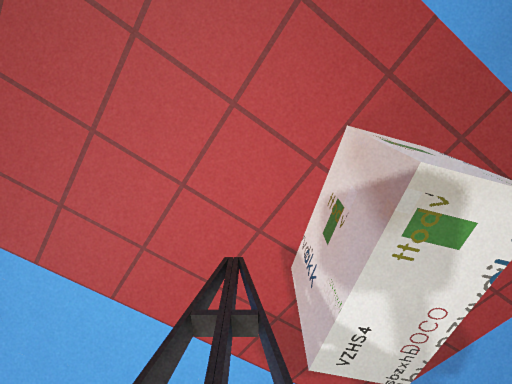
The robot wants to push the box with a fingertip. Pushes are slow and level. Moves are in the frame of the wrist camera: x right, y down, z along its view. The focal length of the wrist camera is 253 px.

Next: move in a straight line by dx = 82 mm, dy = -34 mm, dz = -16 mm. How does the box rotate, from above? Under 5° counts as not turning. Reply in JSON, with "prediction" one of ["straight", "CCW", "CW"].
{"prediction": "CW"}
